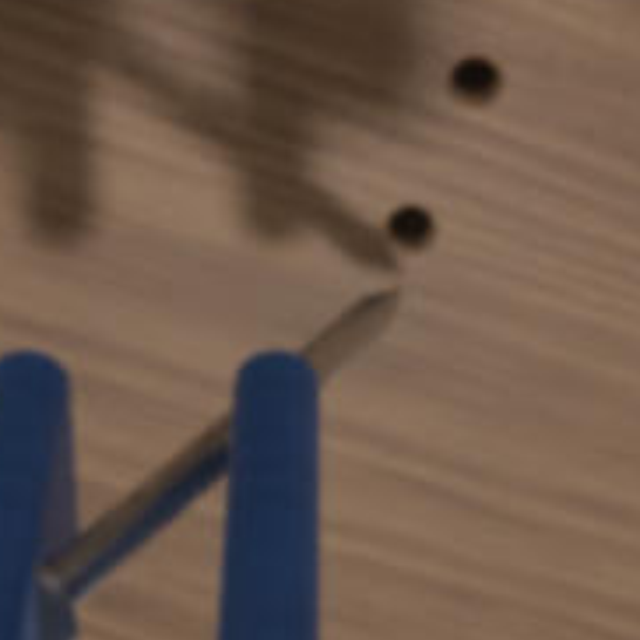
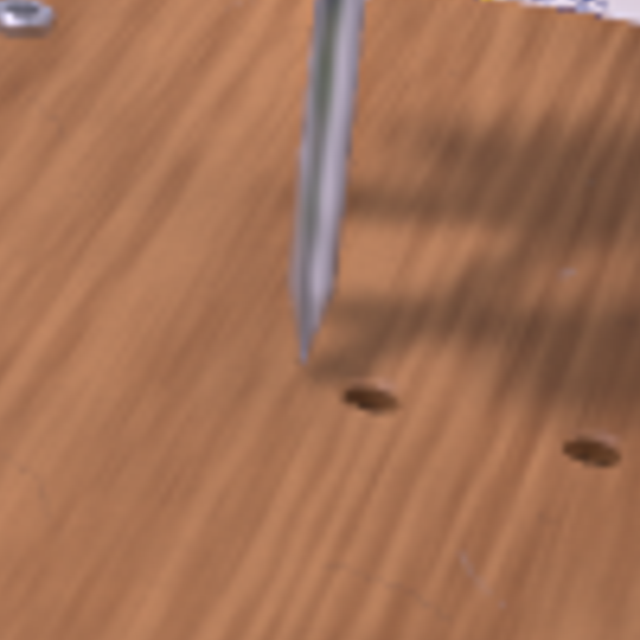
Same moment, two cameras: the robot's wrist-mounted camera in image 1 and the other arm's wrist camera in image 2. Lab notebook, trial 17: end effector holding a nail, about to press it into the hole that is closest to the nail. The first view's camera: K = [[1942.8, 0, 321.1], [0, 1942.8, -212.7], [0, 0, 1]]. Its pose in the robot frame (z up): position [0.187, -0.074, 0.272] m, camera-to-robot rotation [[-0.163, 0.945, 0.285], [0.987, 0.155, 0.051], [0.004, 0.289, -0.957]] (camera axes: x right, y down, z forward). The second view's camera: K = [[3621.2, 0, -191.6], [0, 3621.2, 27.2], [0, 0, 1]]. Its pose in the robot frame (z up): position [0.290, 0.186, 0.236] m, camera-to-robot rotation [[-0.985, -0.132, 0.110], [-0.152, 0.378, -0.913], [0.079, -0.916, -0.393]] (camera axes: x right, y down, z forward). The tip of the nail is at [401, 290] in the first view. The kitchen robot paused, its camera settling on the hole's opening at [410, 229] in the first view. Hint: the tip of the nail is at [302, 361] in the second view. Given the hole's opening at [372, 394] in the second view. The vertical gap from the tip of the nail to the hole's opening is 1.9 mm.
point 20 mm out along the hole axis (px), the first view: [421, 351]
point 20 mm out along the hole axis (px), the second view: [412, 145]
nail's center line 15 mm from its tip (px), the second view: [324, 157]
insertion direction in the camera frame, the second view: [-0.08, 0.92, 0.39]
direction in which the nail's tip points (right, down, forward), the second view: [-0.12, 0.98, -0.13]
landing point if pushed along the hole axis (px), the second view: [299, 384]
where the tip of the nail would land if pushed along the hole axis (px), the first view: [400, 279]
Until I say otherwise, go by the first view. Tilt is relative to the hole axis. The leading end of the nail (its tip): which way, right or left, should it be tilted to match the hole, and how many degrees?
Left, 30°
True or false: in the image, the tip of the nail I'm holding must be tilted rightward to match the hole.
False
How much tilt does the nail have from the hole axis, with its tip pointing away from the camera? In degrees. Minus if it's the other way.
7
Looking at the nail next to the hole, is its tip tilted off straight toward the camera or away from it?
Its tip is tilted off away from the camera.
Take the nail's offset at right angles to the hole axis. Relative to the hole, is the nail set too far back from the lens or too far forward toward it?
Too far back from the lens, 5.2 mm.
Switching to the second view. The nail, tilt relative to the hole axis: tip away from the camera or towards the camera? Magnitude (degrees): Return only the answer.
31° towards
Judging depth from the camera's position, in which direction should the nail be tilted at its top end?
Toward the camera's position
